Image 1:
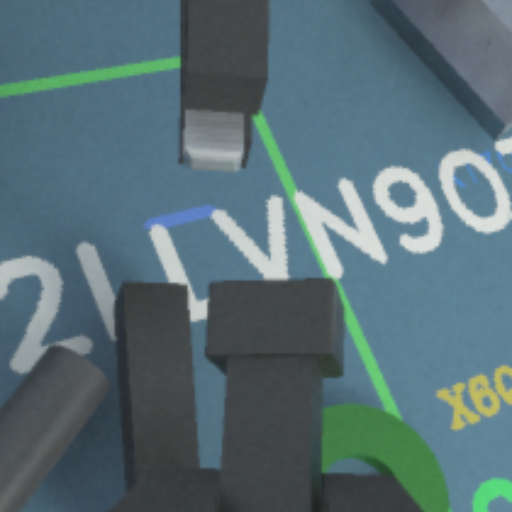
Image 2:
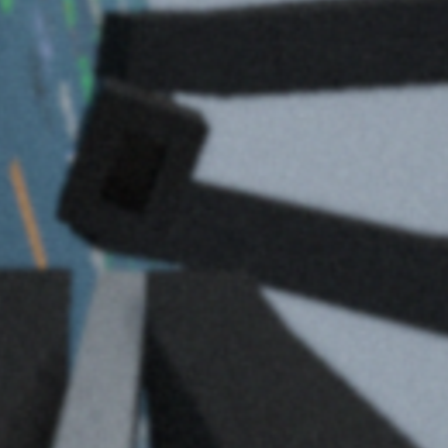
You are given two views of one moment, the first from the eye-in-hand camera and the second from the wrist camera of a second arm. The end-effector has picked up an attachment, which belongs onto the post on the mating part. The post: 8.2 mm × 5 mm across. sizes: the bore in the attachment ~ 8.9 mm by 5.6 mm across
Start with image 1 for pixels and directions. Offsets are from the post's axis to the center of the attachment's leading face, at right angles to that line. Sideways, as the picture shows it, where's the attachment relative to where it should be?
Too far right
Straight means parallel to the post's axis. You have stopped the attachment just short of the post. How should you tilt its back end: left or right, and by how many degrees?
Right, 2°
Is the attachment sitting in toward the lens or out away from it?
out
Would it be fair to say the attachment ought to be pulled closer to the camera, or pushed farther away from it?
pulled
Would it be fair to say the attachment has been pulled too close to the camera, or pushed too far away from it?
pushed
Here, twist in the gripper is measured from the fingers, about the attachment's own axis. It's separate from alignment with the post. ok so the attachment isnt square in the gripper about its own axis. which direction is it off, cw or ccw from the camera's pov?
ccw
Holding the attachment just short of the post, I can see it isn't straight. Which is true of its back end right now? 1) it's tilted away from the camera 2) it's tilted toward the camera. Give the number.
1
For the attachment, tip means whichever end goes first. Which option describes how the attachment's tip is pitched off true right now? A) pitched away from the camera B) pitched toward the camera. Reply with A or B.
B
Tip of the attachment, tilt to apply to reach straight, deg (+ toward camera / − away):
-4°
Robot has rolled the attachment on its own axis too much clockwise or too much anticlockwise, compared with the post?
anticlockwise
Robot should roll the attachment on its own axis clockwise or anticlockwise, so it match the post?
clockwise
